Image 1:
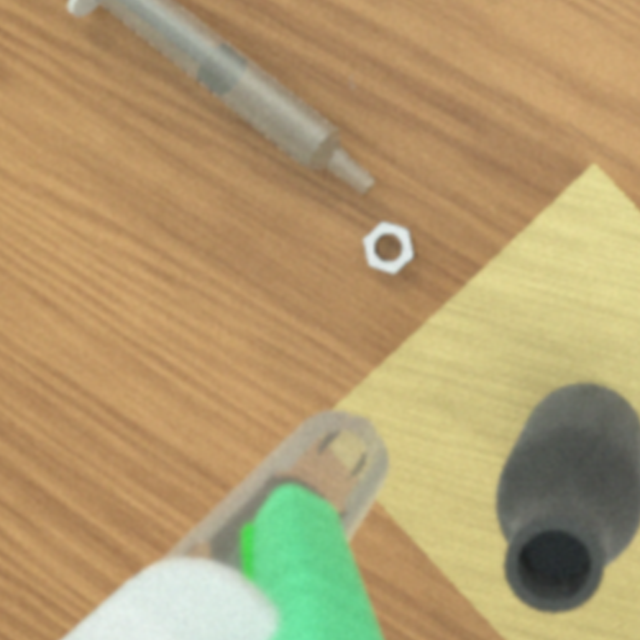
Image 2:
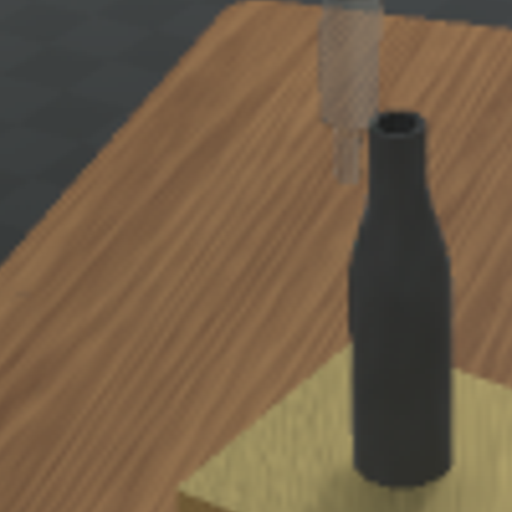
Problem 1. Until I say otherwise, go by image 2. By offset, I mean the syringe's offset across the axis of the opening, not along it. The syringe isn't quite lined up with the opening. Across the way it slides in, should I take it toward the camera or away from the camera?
away

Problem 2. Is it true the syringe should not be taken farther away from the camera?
No

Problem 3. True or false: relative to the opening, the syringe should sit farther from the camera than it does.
True

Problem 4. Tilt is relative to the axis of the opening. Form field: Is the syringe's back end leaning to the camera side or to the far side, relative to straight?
The back end leans 3° to the far side.

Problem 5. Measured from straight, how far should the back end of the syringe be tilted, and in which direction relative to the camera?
3°, toward the camera

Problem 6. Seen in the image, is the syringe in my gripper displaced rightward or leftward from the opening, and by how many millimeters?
Leftward, 9.9 mm

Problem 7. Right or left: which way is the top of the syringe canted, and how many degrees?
Right, 2 degrees
